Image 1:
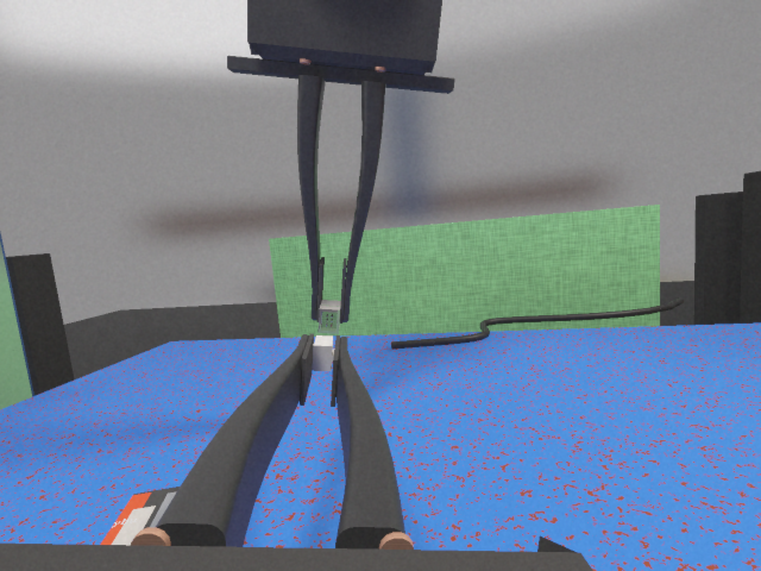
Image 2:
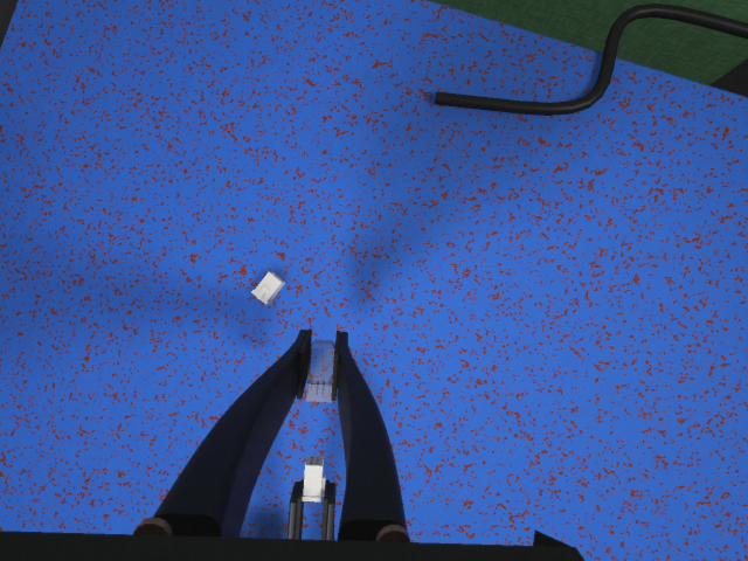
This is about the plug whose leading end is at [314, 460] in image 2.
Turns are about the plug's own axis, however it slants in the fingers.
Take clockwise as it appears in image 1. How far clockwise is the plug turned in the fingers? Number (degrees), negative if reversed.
-0.8
